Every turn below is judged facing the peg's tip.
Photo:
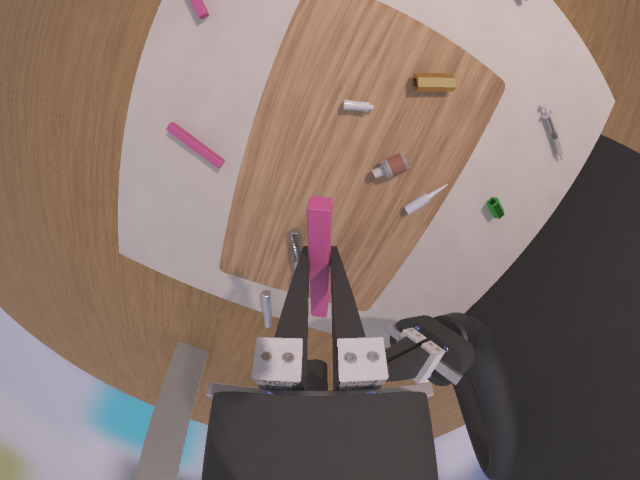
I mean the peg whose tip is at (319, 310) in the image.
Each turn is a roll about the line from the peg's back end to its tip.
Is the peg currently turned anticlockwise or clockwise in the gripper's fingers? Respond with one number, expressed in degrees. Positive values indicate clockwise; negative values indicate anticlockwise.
-9.1
